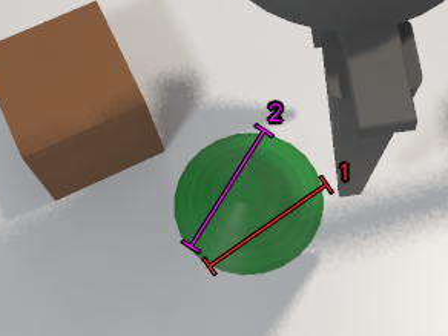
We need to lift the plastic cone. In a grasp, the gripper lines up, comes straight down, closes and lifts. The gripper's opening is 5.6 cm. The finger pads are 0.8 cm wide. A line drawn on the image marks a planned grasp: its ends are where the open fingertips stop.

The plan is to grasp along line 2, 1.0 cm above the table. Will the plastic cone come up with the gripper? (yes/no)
no
